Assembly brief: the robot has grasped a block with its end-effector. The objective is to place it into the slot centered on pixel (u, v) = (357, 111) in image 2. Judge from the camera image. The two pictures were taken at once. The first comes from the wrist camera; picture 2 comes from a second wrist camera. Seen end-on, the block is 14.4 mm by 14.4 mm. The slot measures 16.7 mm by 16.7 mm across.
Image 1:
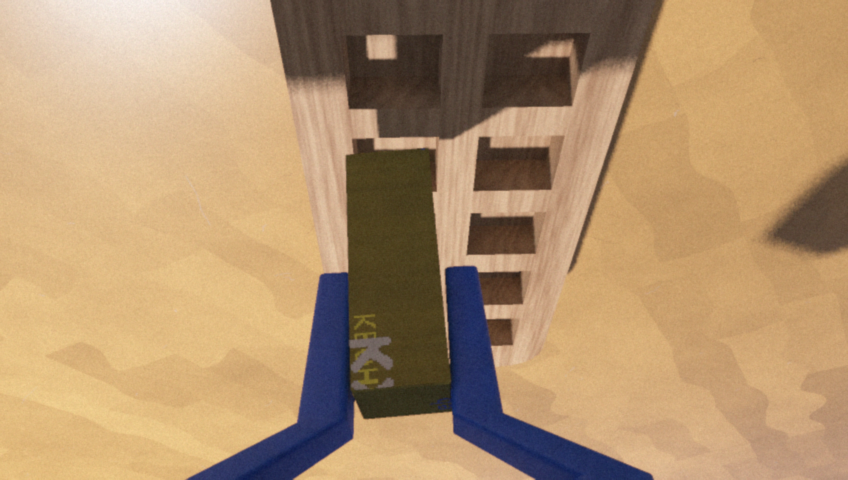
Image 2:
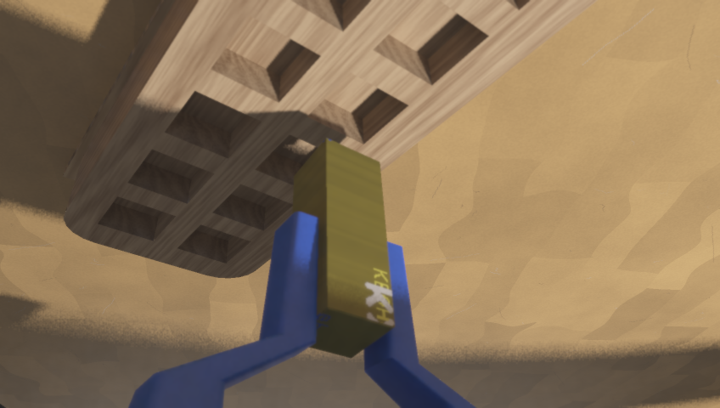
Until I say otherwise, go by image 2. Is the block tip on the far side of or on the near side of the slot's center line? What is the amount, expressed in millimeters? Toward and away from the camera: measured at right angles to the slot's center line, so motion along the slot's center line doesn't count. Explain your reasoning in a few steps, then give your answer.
Image 2: leading end at (336, 168), slot at (357, 111)
Image 1: leading end at (390, 174), slot at (396, 166)
Let g be the gap along the axis, d the offset away from image 2's camera, and s the offset to the right in image 2
s ≈ -5.1 mm
In image 2 it looks 12.9 mm out along the axis: 0.72 g + 0.69 d + 0.02 s = 12.9
In image 1 it looks 1.4 mm out along the axis: 0.76 g - 0.51 d + 0.41 s = 1.4
Solving: g = 10.1 mm, d = 8.3 mm
So: Far side, 8.3 mm
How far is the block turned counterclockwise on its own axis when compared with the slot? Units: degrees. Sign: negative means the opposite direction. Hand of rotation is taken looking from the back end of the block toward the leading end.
4
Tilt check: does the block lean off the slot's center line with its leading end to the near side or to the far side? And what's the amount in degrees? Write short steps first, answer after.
If it were straight, the block would be seen about 52° from end-on
It's seen about 46° from end-on
Its back end leans 52 - 46 = 6° to the near side, so its leading end points to the far side
So: Far side, 6°
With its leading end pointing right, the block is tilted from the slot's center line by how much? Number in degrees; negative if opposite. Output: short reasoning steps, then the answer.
Leading end at (336, 168)
30 mm back along its center line: (339, 277)
If it were straight, that would be at (337, 285)
The difference has a component of 2.1 px right
At about 5.0 px/mm, that's 2.1 / 5.0 = 0.4 mm
Its back end leans asin(0.4 / 30) = 1° that way, so its leading end points left
So: -1
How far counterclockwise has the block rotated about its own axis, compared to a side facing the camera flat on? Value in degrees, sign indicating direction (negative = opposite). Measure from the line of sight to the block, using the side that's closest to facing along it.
-33
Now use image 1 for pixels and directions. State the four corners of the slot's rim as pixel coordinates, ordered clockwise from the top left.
(351, 138), (439, 137), (436, 191), (357, 193)
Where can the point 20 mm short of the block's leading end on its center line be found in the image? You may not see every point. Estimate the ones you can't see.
(396, 271)
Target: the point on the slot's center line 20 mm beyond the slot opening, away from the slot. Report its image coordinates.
(397, 248)
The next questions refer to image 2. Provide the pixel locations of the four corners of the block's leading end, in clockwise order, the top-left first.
(326, 136), (379, 161), (345, 196), (293, 175)
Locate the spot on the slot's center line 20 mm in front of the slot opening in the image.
(360, 180)
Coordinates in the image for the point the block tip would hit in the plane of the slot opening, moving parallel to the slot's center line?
(336, 135)
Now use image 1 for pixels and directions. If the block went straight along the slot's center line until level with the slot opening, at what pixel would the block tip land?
(390, 133)
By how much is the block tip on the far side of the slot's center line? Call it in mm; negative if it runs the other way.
-9.6
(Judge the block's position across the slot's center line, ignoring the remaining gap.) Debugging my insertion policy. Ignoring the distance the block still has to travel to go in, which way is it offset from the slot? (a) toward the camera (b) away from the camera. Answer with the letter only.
a
